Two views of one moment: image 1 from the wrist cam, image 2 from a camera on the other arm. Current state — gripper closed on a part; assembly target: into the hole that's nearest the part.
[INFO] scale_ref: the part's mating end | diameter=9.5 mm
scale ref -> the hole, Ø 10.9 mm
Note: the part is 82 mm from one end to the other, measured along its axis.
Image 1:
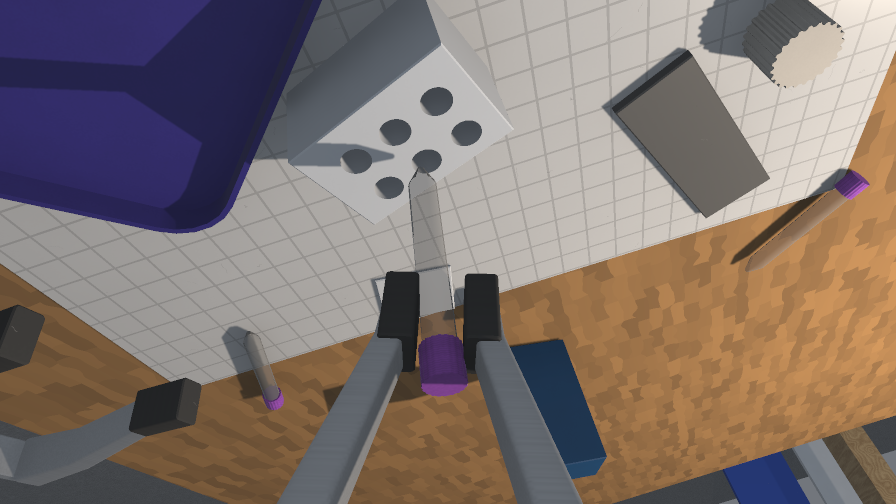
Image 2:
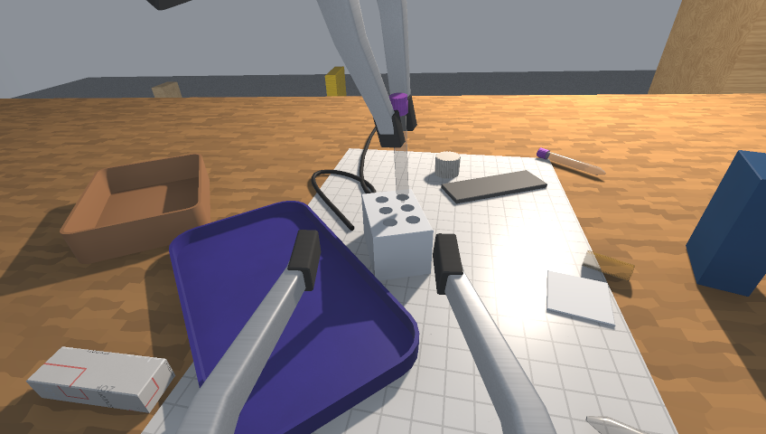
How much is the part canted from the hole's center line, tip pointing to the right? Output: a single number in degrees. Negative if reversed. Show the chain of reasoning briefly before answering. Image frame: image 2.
Tip at (402, 201)
50 mm back along its center line: (400, 142)
If it were straight, that would be at (403, 140)
The difference has a component of 3.0 px to the left
At about 1.44 px/mm, that's 3.0 / 1.44 = 2.1 mm
Its tail end leans asin(2.1 / 50) = 2° that way, so its tip points to the right
=> 2
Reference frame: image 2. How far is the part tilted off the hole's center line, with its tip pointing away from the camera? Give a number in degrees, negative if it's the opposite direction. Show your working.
Tip at (402, 201)
50 mm back along its center line: (400, 142)
If it were straight, that would be at (403, 140)
The difference has a component of 2.0 px nearer to the camera
At about 0.52 px/mm, that's 2.0 / 0.52 = 3.8 mm
Its tail end leans asin(3.8 / 50) = 4° that way, so its tip points further from the camera
=> 4
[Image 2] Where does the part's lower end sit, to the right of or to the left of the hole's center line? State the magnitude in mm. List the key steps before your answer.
Tip at (402, 201), hole at (407, 207)
Gap along the axis ≈ 6.6 mm
Pushed straight in, it lands at (402, 209)
Its miss has a component of 4.6 px to the left
Scale that way ≈ 1.27 px/mm
Offset = 4.6 / 1.27 = 3.6 mm
=> left, 3.6 mm
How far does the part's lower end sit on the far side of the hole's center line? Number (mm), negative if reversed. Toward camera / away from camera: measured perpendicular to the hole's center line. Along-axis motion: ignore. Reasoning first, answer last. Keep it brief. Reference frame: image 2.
Image 2: tip at (402, 201), hole at (407, 207)
Image 1: tip at (420, 169), hole at (426, 161)
Let g be the gap along the axis, d the offset away from image 2's camera, and s the offset to the right in image 2
s ≈ -3.6 mm
In image 2 it looks 4.6 mm out along the axis: 0.86 g + 0.52 d = 4.6
In image 1 it looks -2.7 mm across the axis (right is positive): 0.98 d + 0.22 s = -2.7
Solving: g = 6.5 mm, d = -1.9 mm
=> -1.9
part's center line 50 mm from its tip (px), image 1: (433, 283)
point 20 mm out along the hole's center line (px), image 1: (436, 200)
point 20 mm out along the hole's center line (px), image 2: (407, 185)
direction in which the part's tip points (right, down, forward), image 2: [0.08, 0.79, 0.60]
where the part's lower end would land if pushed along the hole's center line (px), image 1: (417, 157)
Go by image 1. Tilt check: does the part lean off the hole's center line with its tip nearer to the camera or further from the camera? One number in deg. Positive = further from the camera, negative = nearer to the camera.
1
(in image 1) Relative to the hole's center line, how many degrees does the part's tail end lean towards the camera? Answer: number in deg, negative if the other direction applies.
1
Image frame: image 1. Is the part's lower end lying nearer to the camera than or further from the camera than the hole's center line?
nearer
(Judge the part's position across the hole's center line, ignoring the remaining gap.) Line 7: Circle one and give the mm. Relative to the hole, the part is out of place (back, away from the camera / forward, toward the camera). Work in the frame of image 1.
Forward, toward the camera, 3.1 mm
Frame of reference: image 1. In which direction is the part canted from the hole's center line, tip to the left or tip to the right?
right
